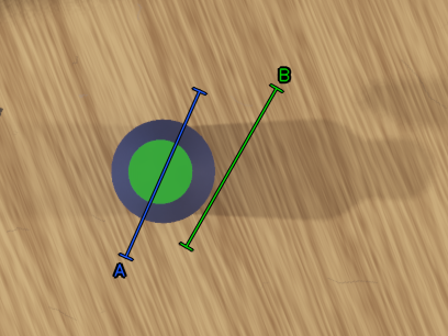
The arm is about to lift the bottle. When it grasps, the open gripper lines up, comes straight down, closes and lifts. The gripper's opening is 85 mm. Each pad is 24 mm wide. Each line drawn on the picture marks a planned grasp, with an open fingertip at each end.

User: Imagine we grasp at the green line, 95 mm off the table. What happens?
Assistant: A finger catches its edge, and pushes it aside.
